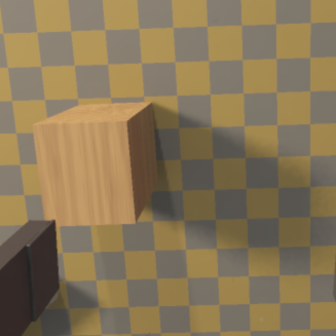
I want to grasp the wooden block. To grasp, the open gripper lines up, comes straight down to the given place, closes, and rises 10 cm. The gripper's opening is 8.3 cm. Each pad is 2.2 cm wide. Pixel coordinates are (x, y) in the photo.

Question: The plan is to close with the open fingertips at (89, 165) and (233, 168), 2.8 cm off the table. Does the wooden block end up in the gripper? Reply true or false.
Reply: false
